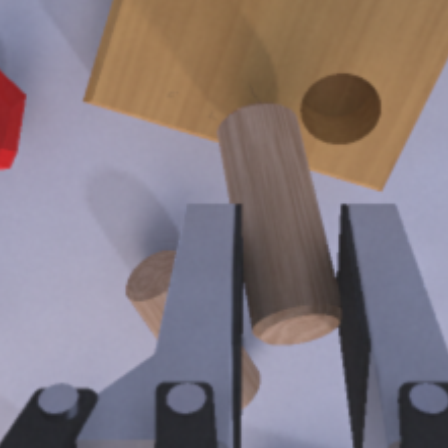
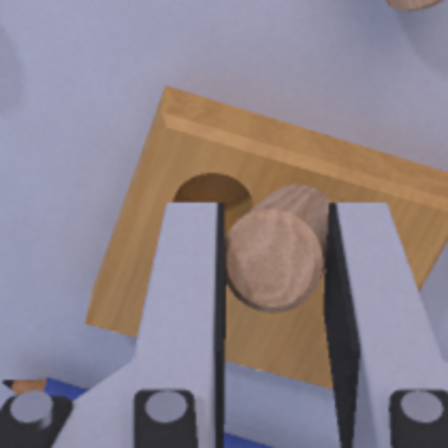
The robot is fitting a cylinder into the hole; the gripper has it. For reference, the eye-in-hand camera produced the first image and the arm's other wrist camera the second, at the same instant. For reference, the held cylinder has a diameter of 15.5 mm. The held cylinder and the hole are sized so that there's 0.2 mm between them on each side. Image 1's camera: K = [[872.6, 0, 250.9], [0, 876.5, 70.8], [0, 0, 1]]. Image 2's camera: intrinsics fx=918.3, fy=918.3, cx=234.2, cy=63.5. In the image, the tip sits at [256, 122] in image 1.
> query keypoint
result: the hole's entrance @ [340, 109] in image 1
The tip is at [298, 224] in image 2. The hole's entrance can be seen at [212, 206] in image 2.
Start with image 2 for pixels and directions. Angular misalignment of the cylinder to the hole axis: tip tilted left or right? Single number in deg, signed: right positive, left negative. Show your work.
Tip at [298, 224]
30 mm back along its center line: [279, 250]
If it were straight, that would be at [310, 334]
The difference has a component of 28.9 px left
At about 6.22 px/mm, that's 28.9 / 6.22 = 4.6 mm
Its back end leans asin(4.6 / 30) = 9° that way, so its tip points right
=> 9

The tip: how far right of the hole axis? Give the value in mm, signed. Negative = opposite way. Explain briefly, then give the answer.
Tip at [298, 224], hole at [212, 206]
Gap along the axis ≈ 5.4 mm
Pushed straight in, it lands at [297, 208]
Its miss has a component of 84.0 px right
Scale that way ≈ 5.08 px/mm
Offset = 84.0 / 5.08 = 16.5 mm
=> 16.5

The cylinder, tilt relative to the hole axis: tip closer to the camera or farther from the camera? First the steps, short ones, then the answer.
Tip at [298, 224]
30 mm back along its center line: [279, 250]
If it were straight, that would be at [310, 334]
The difference has a component of 68.9 px closer to the camera
At about 4.89 px/mm, that's 68.9 / 4.89 = 14.1 mm
Its back end leans asin(14.1 / 30) = 28° that way, so its tip points farther from the camera
=> farther
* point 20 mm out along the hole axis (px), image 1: [351, 164]
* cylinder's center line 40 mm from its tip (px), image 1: [299, 326]
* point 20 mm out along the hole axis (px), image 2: [210, 272]
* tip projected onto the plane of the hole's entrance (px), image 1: [256, 108]
